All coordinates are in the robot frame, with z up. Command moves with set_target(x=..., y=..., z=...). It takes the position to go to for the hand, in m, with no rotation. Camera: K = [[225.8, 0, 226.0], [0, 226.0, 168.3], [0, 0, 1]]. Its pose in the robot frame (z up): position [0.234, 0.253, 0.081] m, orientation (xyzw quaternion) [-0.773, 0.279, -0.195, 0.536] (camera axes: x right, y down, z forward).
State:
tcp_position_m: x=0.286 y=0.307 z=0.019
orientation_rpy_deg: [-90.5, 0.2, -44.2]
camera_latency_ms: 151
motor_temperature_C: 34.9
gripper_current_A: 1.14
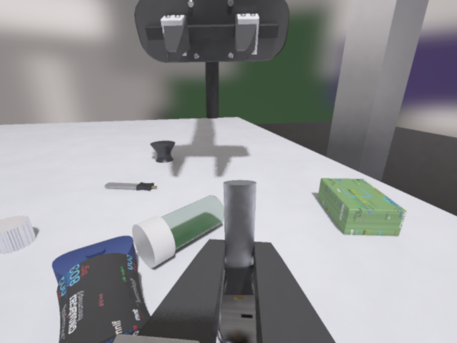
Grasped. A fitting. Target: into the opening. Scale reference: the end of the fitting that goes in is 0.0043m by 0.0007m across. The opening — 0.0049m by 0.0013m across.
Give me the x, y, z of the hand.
x=0.286 y=0.307 z=0.019
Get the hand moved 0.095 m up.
set_target(x=0.286, y=0.307, z=0.114)
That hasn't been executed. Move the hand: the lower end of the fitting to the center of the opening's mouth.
set_target(x=0.289, y=0.304, z=0.009)
